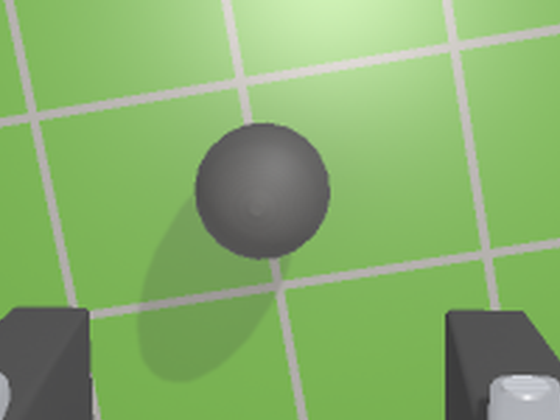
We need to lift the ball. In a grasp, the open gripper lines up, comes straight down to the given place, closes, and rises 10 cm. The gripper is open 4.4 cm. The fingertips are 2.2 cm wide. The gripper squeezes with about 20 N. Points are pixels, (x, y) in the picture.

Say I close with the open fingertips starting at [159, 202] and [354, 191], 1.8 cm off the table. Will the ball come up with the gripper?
Yes.
